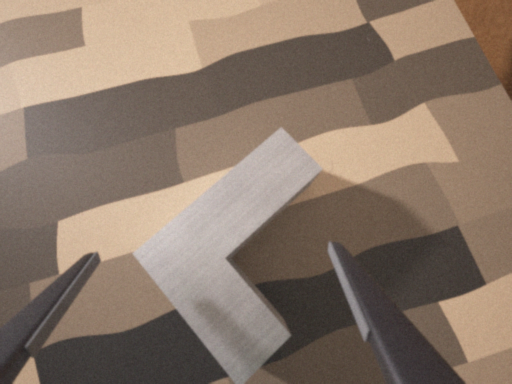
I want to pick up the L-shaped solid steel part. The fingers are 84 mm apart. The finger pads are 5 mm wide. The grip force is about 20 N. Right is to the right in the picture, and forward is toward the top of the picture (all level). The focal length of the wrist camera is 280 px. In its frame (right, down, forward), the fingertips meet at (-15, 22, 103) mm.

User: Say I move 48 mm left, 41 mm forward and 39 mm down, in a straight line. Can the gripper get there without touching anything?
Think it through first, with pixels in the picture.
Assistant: Path of the gripper's tip: (214, 251) to (137, 173)
Height above the table: 50 mm to 11 mm
After 31 mm, a finger hits the L-shaped solid steel part at (272, 211).
Answer: No.
